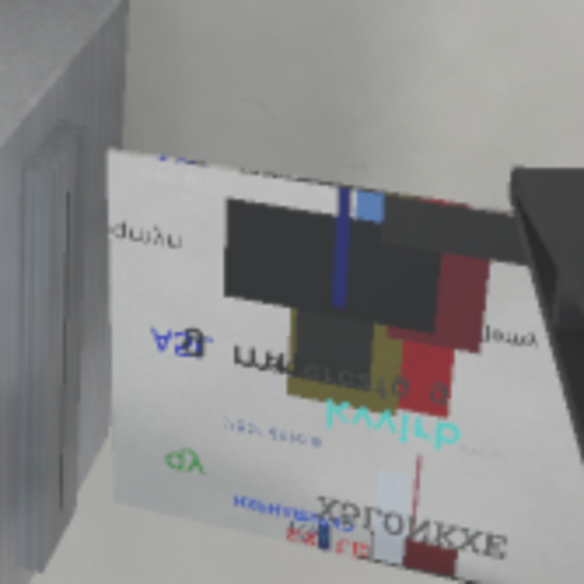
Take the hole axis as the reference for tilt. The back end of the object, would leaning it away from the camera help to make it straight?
Yes
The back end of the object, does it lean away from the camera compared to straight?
No
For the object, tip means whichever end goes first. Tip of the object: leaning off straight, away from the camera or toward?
Away
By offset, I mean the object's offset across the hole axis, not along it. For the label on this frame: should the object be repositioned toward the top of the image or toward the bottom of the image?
Bottom
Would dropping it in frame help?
Yes
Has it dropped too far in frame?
No
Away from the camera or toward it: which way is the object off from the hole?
toward
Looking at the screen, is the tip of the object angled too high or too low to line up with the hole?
Too low
